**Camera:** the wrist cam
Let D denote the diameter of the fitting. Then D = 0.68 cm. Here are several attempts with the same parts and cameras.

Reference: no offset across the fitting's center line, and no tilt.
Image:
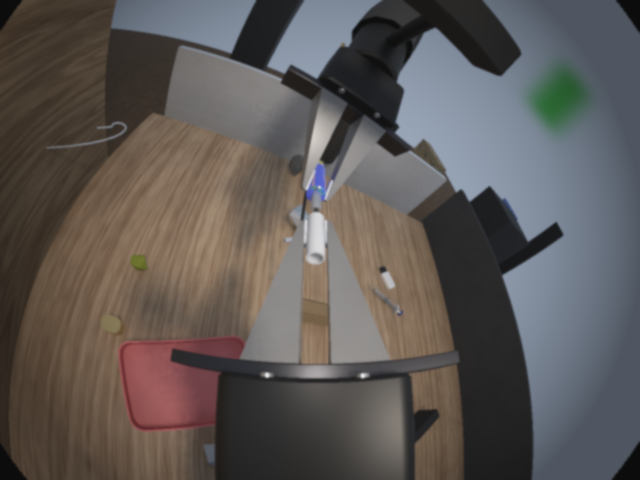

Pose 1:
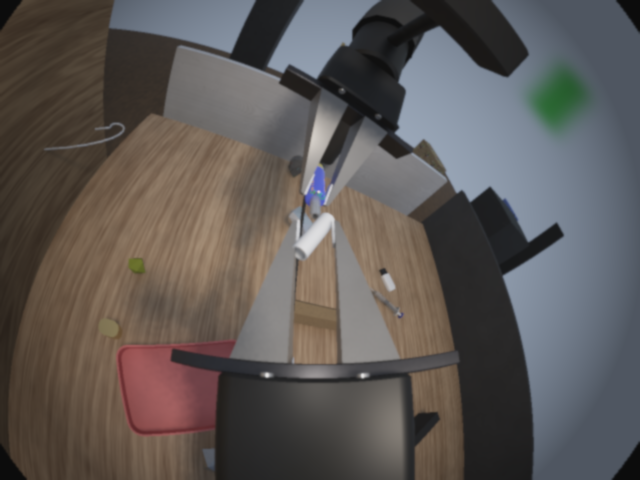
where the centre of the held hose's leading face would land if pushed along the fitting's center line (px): (327, 216)

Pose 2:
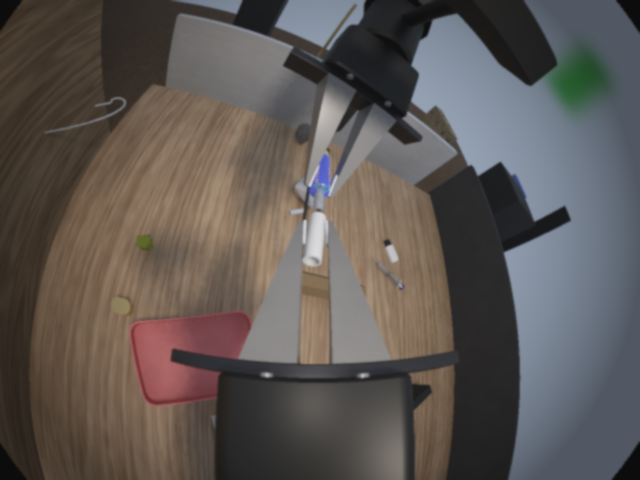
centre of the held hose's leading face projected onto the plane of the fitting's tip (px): (318, 211)

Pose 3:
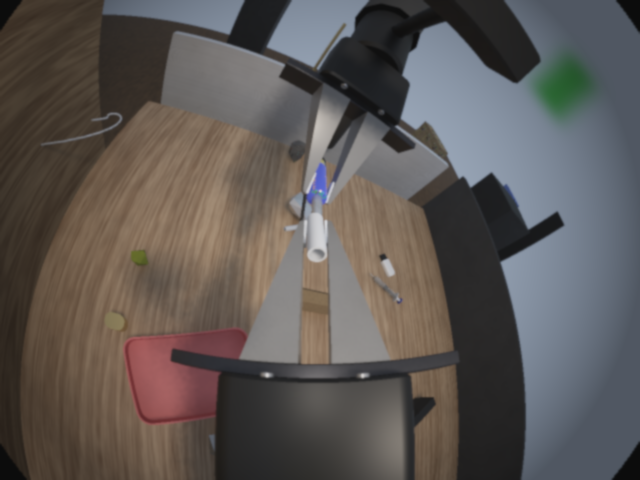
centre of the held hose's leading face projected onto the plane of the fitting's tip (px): (314, 216)

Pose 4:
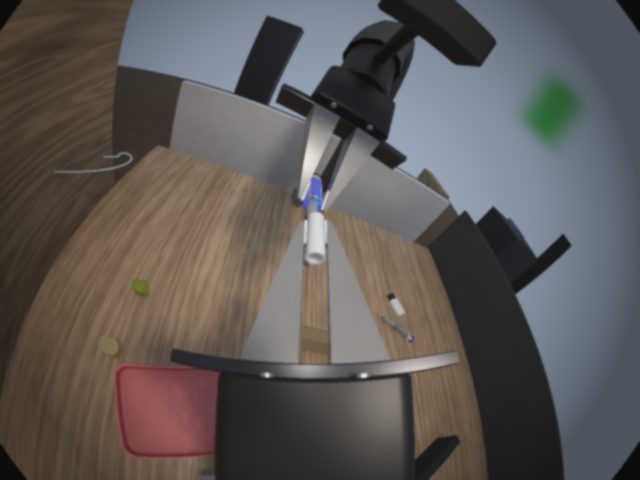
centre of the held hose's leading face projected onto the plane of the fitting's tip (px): (315, 216)

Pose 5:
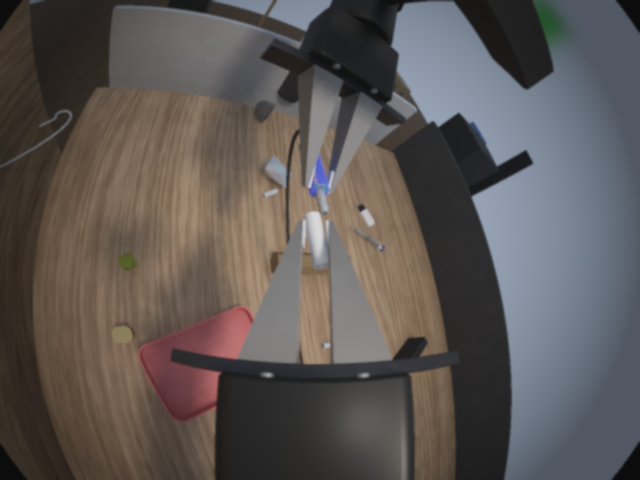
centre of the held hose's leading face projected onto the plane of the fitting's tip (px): (311, 212)

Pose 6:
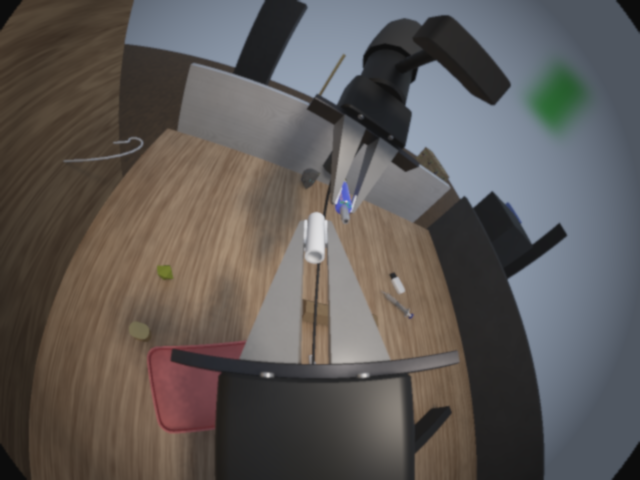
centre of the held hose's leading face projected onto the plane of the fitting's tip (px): (316, 195)

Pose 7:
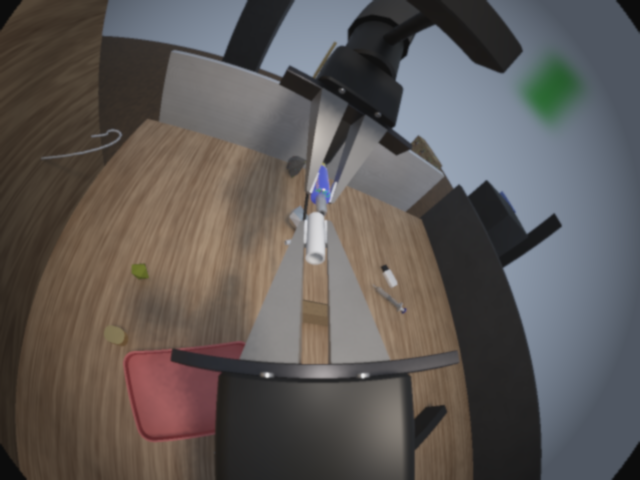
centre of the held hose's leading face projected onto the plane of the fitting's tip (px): (315, 213)
